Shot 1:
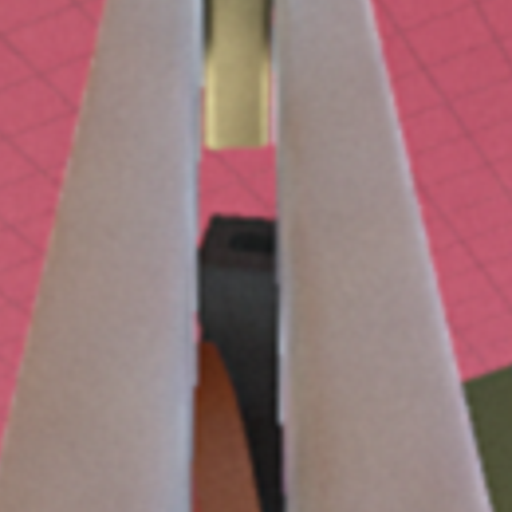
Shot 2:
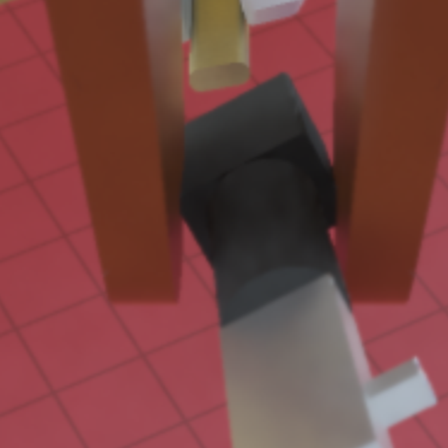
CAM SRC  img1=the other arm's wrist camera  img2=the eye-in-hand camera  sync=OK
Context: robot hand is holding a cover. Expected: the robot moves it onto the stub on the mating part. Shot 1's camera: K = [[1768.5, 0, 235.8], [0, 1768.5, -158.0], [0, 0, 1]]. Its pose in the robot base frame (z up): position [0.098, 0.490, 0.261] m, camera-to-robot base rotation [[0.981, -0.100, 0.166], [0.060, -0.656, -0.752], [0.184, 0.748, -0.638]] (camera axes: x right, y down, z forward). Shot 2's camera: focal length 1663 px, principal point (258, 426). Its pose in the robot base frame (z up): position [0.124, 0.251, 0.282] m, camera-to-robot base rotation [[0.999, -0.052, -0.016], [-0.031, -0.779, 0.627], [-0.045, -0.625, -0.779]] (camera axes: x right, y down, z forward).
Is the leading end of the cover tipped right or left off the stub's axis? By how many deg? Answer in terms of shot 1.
Left, 5 degrees

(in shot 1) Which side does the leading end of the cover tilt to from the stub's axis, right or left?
Left

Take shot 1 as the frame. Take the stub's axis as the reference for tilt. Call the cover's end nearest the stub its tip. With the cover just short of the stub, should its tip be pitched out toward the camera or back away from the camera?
Out toward the camera

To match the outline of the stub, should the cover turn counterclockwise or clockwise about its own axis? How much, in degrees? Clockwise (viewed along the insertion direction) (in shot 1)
Clockwise, 17 degrees

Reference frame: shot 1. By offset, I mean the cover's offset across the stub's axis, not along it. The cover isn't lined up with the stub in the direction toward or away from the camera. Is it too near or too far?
Too far

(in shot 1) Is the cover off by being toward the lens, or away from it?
Away from the lens, 0.7 mm.

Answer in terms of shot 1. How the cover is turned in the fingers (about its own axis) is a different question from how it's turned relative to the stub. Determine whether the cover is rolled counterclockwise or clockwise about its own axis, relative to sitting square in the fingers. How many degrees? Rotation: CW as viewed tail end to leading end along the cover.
Counterclockwise, 27 degrees

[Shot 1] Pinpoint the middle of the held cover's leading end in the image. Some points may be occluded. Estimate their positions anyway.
(261, 243)

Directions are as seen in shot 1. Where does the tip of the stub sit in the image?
(236, 139)

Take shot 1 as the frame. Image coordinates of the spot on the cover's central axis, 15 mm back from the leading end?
(274, 377)

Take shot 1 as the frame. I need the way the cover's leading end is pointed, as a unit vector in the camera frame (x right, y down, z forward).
[-0.08, -0.89, -0.44]

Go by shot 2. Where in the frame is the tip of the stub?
(219, 76)

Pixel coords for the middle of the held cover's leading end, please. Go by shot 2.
(248, 140)

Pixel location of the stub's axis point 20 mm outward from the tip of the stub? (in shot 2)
(218, 180)

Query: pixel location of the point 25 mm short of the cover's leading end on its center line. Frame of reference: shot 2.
(271, 253)

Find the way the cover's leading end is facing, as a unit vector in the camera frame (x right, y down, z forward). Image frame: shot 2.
[-0.07, -0.46, 0.89]

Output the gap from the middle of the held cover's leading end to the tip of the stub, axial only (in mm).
12.5 mm

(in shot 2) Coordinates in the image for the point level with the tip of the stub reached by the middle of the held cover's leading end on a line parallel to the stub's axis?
(246, 78)

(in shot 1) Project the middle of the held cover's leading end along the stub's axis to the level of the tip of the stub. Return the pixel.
(264, 133)
